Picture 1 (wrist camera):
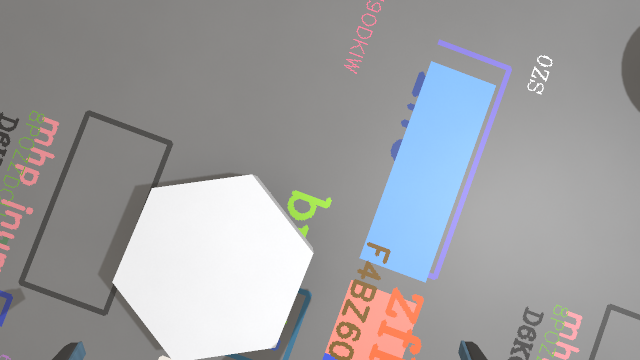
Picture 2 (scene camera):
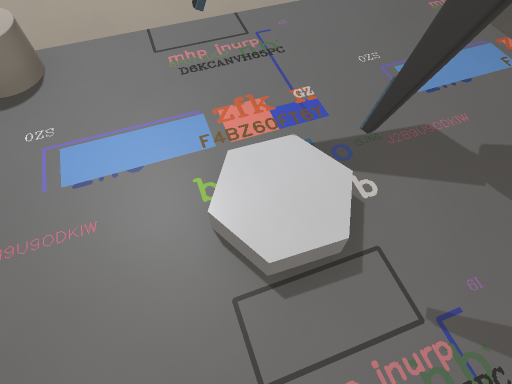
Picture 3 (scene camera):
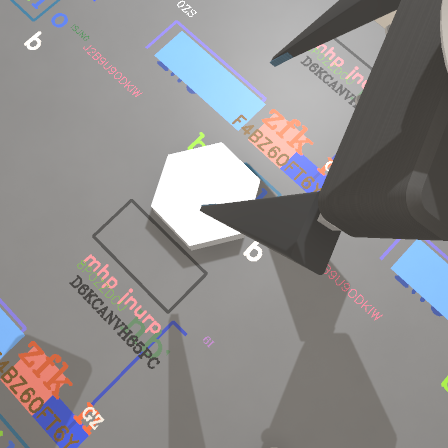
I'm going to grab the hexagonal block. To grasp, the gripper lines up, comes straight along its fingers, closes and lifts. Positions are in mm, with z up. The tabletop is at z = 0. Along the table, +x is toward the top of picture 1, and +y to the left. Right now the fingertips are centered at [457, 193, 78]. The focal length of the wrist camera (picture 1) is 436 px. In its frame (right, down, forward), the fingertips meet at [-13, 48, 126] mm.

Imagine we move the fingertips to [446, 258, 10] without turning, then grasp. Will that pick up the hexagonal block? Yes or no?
No
